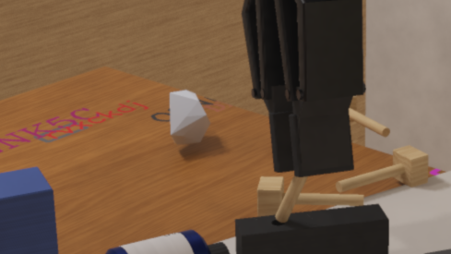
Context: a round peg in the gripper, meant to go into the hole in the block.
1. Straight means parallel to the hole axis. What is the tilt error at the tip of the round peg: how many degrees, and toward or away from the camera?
20° away from the camera
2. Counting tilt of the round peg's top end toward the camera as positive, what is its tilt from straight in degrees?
20°
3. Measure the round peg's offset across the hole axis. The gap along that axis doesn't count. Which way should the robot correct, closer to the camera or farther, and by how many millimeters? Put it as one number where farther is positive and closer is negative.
-2 mm
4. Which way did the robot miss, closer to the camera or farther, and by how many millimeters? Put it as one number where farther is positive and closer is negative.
+2 mm
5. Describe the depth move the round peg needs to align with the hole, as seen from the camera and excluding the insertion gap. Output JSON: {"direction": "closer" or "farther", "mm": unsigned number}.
{"direction": "closer", "mm": 2}
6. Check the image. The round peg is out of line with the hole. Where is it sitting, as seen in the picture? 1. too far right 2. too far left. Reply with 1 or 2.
1
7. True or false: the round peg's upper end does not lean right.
false
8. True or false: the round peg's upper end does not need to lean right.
true
